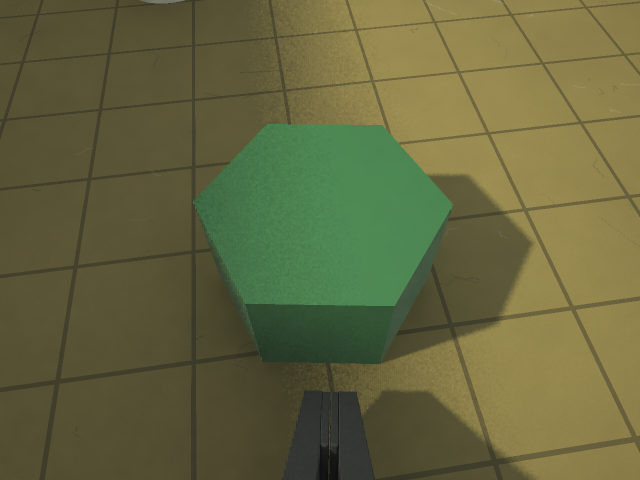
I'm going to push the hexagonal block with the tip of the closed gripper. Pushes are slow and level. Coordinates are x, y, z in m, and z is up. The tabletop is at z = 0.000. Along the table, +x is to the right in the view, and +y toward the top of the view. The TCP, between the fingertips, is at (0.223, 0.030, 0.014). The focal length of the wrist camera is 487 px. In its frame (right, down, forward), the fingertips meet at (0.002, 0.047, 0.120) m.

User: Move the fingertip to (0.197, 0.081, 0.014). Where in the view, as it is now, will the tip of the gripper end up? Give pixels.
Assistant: (241, 254)

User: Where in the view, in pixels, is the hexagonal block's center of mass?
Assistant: (322, 242)

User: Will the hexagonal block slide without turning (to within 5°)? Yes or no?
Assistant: No
